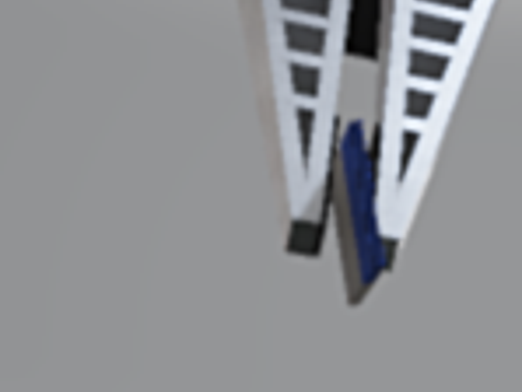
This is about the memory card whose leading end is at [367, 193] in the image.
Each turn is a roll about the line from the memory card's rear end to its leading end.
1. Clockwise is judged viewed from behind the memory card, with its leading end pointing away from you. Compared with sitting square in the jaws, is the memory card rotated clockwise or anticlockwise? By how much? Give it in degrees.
Clockwise, 18°

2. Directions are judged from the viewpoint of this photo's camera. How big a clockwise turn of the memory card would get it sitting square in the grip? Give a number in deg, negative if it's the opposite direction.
18
